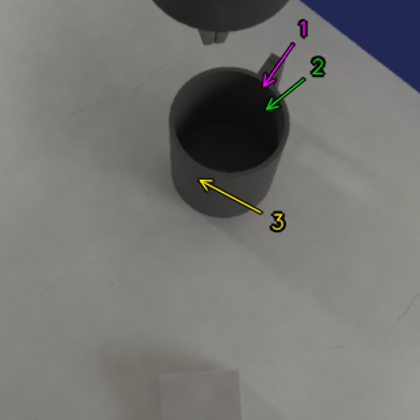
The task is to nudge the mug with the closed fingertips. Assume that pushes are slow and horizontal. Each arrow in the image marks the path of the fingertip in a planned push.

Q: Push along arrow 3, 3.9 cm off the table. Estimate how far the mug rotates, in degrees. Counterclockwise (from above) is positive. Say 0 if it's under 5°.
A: -36
